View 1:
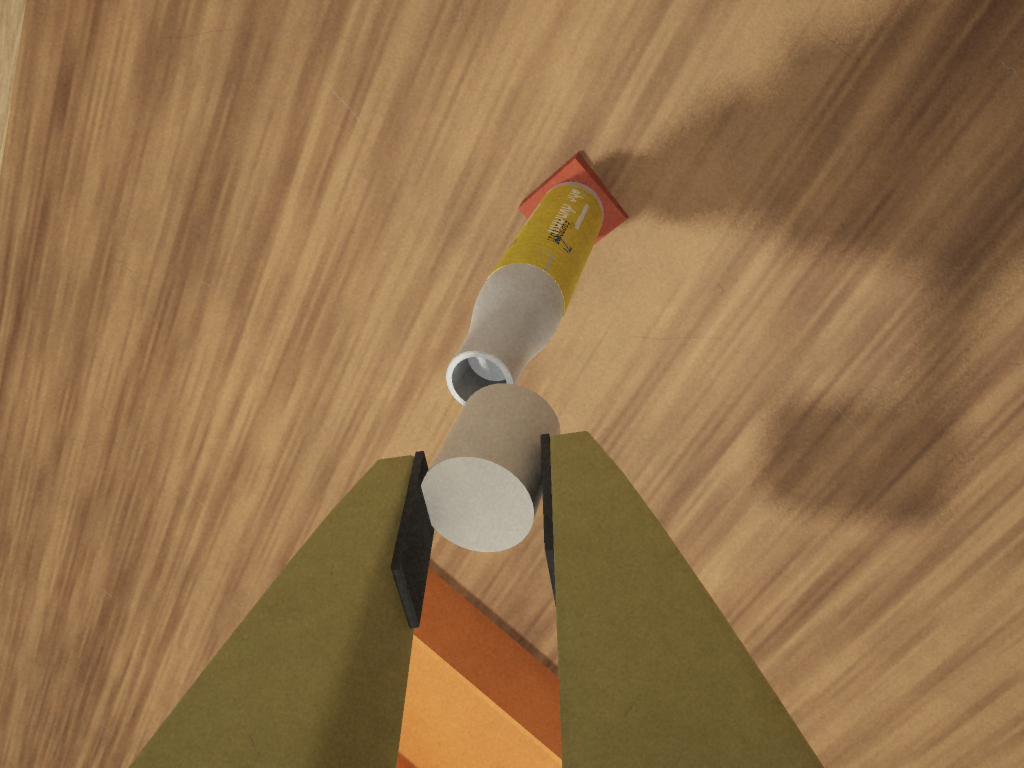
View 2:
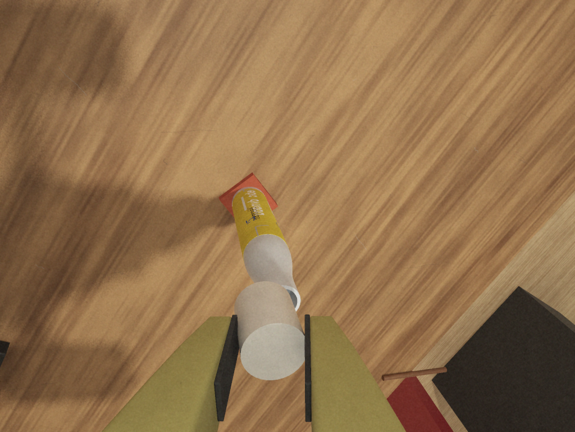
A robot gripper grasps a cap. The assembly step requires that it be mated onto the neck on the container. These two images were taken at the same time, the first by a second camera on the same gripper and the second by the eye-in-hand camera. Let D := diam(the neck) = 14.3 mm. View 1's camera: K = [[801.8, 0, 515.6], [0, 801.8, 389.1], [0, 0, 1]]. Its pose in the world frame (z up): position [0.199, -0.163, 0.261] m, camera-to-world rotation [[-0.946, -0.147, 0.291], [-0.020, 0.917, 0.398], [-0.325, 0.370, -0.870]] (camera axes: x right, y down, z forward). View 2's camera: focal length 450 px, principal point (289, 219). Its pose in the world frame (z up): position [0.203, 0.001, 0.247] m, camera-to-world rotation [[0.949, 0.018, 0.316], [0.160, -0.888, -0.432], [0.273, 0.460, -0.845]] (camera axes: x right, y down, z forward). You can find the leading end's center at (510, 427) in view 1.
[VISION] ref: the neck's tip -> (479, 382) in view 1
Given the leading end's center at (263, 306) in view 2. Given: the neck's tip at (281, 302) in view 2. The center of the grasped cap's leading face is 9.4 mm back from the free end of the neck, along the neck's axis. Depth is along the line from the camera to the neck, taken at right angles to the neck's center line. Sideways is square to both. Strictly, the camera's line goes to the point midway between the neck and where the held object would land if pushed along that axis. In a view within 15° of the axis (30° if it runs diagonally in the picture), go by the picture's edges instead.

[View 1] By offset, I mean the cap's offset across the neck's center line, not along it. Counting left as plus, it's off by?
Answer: -9.6 mm

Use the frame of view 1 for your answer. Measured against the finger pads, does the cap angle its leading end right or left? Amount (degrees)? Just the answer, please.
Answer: right, 12.5°

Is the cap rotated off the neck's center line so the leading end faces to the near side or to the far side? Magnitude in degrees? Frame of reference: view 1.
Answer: 0.0°
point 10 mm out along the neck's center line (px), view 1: (465, 407)
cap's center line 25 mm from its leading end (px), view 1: (476, 505)
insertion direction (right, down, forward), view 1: [0.22, -0.49, 0.84]
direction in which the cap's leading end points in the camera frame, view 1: [0.22, -0.49, 0.84]
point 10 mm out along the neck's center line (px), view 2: (286, 317)
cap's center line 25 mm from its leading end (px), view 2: (274, 351)
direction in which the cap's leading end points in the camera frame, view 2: [-0.19, -0.35, 0.92]
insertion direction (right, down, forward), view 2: [-0.19, -0.35, 0.92]
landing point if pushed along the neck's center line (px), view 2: (259, 292)
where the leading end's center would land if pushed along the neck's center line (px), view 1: (521, 403)
